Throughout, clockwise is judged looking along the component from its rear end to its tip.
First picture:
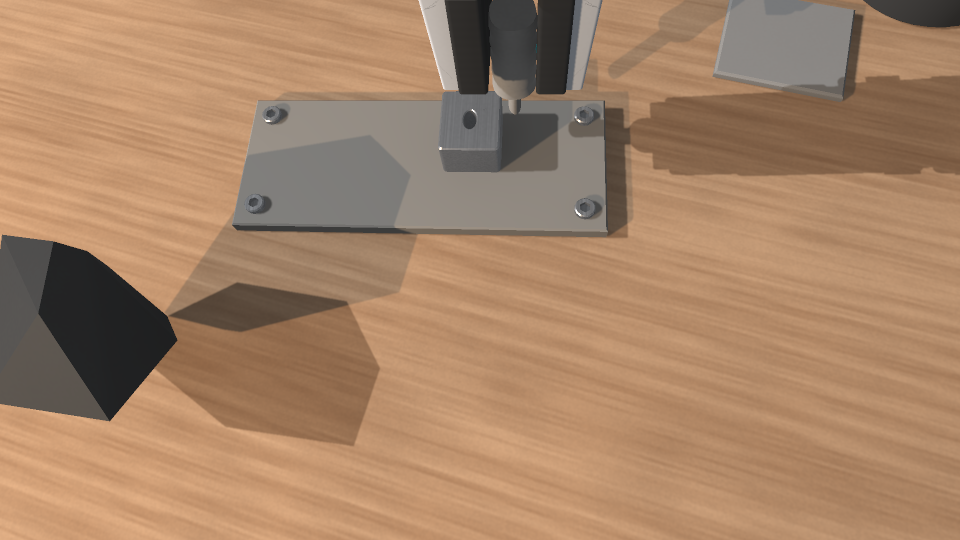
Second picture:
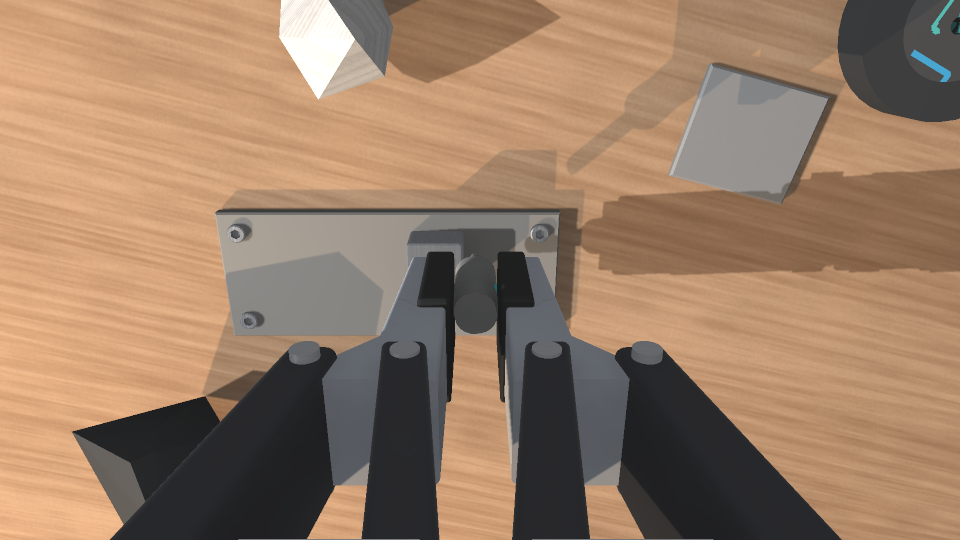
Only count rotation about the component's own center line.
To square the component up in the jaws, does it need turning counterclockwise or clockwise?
Clockwise
